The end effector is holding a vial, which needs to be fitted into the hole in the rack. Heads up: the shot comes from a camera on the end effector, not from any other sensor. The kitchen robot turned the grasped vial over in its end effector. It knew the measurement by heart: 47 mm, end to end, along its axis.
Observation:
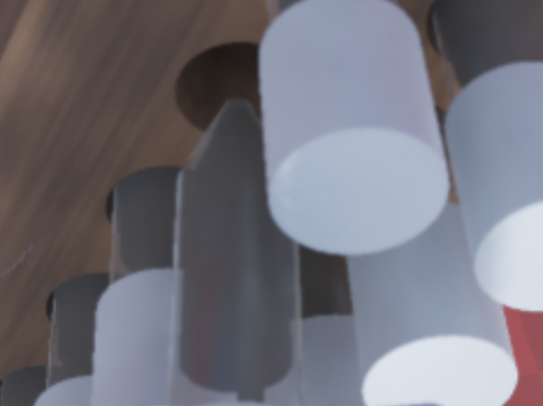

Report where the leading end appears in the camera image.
(237,108)
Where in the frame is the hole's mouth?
(239,92)
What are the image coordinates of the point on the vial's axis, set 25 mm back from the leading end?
(236,352)
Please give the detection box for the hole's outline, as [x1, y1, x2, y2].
[174, 41, 304, 139]
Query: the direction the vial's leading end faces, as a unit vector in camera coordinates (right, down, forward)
[-0.03, -0.71, 0.70]
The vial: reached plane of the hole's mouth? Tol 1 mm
yes
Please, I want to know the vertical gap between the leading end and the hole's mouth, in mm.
0.2 mm
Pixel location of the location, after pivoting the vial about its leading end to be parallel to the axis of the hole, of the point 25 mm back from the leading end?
(248,339)
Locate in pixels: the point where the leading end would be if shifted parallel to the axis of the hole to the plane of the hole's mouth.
(237,106)
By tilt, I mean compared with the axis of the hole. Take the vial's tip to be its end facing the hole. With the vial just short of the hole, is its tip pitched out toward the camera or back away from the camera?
Out toward the camera
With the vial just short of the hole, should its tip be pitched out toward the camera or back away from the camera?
Back away from the camera
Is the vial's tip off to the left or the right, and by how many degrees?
The right, 2.2°
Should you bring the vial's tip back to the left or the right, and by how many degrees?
The left, 2.2°
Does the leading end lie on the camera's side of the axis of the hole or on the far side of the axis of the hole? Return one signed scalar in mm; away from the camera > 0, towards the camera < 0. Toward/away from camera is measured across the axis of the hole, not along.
1.6
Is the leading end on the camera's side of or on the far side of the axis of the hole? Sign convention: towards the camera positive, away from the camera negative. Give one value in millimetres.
-1.6
